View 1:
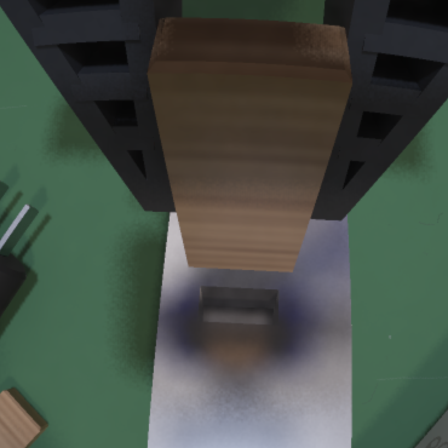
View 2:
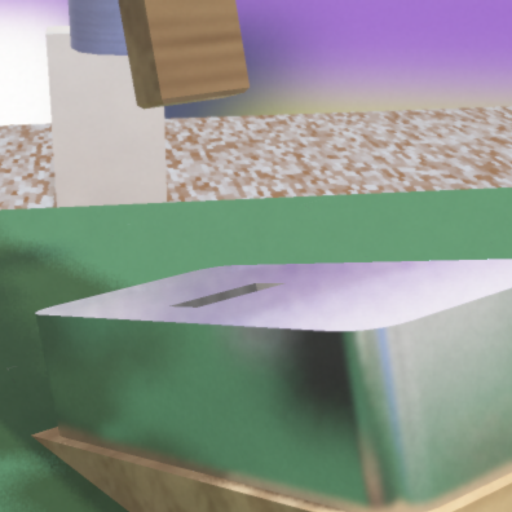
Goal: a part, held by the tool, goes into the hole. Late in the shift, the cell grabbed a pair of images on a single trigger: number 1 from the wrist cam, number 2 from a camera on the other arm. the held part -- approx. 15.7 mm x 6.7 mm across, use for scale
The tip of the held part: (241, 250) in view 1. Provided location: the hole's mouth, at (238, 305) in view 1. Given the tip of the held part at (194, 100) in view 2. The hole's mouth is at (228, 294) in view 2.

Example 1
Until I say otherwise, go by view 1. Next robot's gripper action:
It's lined up and straight, so push it straight in.
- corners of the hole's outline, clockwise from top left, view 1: (200, 285), (279, 289), (278, 325), (197, 321)
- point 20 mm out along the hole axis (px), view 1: (240, 271)
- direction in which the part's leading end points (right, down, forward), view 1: [-0.01, 0.35, 0.94]
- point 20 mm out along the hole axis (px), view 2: (205, 161)
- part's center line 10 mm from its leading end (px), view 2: (182, 31)
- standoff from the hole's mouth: 29 mm
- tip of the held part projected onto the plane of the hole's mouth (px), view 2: (228, 294)
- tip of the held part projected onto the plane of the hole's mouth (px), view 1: (238, 305)
